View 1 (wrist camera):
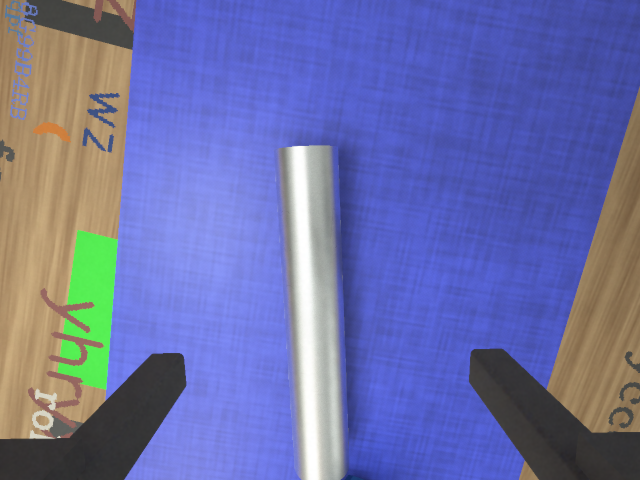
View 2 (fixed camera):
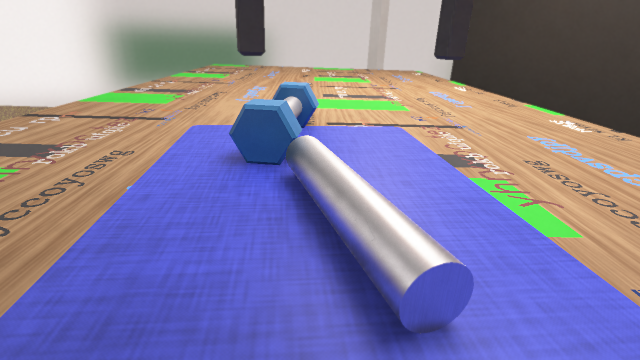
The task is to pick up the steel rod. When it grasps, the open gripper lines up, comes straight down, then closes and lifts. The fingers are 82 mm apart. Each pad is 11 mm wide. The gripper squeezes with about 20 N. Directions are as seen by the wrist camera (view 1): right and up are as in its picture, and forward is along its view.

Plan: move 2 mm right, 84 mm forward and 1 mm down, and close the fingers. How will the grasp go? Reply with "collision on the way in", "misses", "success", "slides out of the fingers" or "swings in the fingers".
success

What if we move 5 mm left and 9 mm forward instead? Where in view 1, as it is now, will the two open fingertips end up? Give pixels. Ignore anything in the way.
[180, 358] and [438, 354]
